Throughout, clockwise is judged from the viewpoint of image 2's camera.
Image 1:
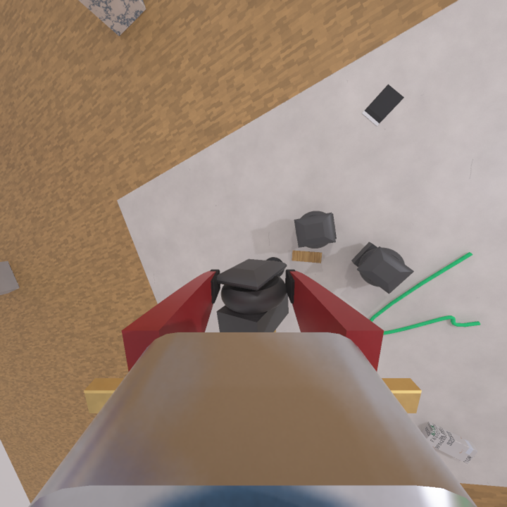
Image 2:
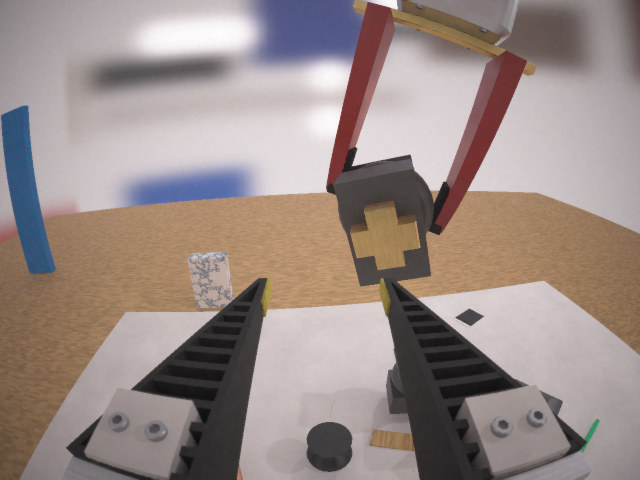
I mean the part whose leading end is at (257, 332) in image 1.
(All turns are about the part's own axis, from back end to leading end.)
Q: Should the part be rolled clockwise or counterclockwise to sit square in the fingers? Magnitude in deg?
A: clockwise, 32 degrees

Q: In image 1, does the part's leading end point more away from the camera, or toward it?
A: away
